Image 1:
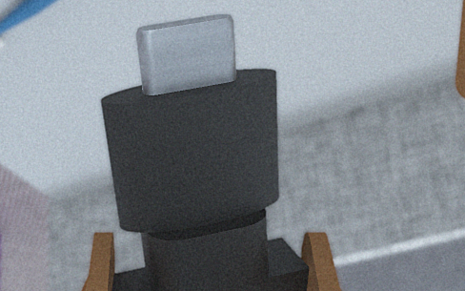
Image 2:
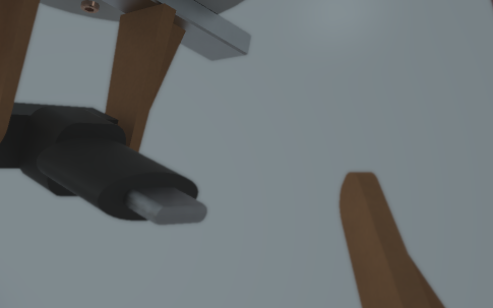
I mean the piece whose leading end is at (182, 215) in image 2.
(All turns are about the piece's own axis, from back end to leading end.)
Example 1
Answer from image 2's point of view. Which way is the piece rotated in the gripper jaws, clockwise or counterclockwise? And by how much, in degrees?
counterclockwise, 15°
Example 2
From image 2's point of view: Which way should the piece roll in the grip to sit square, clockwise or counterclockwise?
clockwise
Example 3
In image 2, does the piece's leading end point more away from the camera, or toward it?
toward
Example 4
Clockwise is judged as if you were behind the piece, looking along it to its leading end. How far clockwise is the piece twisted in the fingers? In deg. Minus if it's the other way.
15
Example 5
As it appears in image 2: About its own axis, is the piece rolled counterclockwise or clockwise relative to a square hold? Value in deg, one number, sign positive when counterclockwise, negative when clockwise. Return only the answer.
15
